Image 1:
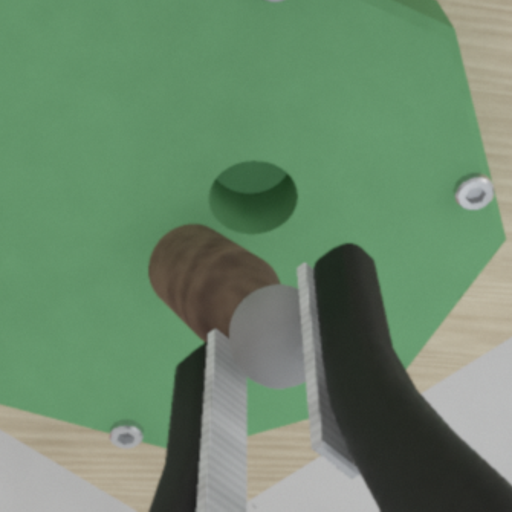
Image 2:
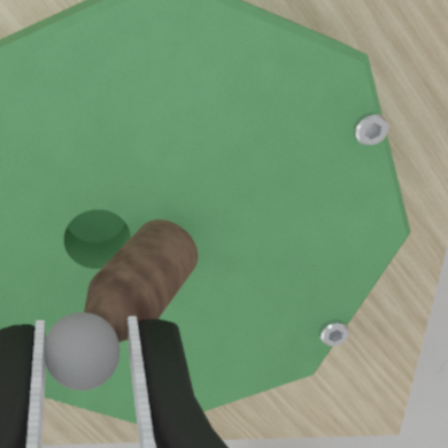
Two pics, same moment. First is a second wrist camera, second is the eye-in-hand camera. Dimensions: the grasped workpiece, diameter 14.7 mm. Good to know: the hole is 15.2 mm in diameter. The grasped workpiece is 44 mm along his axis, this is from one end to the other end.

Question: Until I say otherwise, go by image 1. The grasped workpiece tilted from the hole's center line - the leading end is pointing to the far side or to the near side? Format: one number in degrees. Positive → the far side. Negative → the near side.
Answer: +24
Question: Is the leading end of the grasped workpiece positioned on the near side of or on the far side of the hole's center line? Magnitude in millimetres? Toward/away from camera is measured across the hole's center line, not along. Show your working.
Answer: Image 1: leading end at (189, 265), hole at (253, 198)
Image 2: leading end at (166, 248), hole at (97, 239)
Let g be the gap along the axis, d the offset away from image 1's camera, and s the offset to the right in image 1
s ≈ -11.0 mm
In image 1 it looks 10.5 mm out along the axis: 0.57 g + 0.82 d + 0.06 s = 10.5
In image 2 it looks 3.0 mm out along the axis: 0.48 g - 0.62 d - 0.62 s = 3.0
Solving: g = 5.1 mm, d = 10.1 mm
Final answer: far side, 10.1 mm
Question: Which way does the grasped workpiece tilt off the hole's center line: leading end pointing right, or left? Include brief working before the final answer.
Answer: Leading end at (189, 265)
30 mm back along its center line: (258, 319)
If it were straight, that would be at (184, 403)
The difference has a component of 74.9 px right
At about 7.25 px/mm, that's 74.9 / 7.25 = 10.3 mm
Its back end leans asin(10.3 / 30) = 20° that way, so its leading end points left
Final answer: left
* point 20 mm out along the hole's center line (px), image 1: (259, 275)
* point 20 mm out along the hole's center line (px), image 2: (100, 288)
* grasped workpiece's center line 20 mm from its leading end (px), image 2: (126, 297)
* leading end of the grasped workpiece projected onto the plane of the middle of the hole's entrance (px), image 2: (164, 237)
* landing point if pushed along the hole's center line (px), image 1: (190, 247)
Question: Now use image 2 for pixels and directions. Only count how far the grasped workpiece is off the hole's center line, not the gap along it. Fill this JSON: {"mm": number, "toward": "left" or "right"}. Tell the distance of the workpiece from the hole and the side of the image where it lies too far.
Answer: {"mm": 14.8, "toward": "right"}
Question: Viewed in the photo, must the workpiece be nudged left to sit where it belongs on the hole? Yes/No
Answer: Yes
